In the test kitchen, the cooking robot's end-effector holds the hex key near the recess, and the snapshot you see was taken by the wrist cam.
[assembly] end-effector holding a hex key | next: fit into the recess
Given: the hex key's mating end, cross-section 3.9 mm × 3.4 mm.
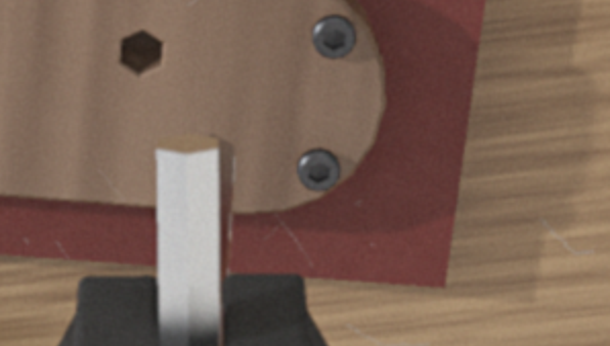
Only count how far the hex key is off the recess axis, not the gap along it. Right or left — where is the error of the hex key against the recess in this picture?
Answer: Right
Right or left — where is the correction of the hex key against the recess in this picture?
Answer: Left
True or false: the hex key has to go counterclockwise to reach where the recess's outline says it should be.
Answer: False.
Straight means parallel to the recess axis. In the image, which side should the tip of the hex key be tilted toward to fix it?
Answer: Left
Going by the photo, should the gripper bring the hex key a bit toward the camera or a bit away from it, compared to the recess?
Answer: A bit toward the camera, 2.1 mm.
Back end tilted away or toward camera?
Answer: toward
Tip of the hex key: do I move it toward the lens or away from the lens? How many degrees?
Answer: Toward the lens, 5°
